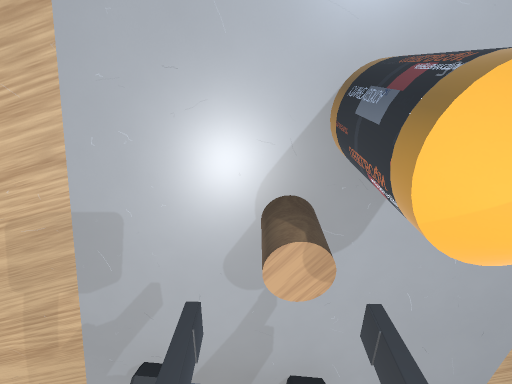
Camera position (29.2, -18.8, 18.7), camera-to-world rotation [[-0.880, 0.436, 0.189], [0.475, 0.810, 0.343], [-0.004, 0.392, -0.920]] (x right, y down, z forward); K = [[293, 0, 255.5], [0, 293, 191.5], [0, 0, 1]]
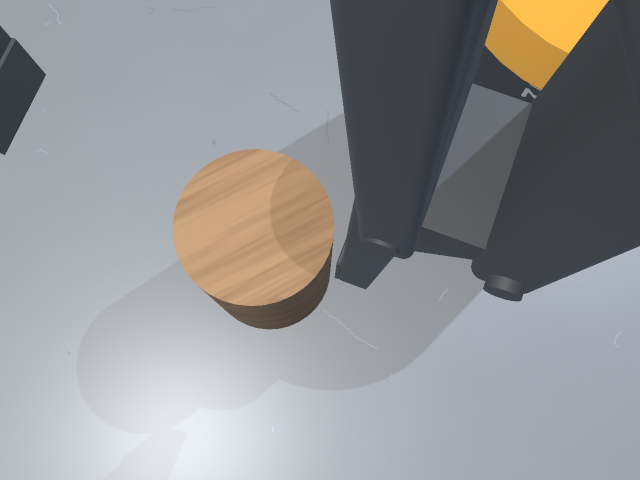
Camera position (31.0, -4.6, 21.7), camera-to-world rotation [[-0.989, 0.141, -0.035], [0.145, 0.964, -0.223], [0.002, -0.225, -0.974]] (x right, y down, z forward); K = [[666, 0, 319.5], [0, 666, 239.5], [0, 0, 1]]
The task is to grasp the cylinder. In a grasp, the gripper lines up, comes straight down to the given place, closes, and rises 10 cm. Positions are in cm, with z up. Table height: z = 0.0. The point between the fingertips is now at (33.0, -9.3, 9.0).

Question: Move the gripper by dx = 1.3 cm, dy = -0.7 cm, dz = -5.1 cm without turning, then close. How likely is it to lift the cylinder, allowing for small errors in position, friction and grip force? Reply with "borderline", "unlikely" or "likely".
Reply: unlikely

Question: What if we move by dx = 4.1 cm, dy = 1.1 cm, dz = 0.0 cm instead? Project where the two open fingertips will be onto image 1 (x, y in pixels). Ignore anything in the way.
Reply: (143, 363) and (290, 365)

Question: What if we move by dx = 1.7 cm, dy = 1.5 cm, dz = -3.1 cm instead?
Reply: (201, 303) and (325, 305)

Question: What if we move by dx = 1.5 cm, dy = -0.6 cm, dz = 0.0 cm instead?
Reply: (167, 321) and (327, 323)

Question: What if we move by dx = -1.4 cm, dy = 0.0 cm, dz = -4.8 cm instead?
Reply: (236, 245) and (358, 246)
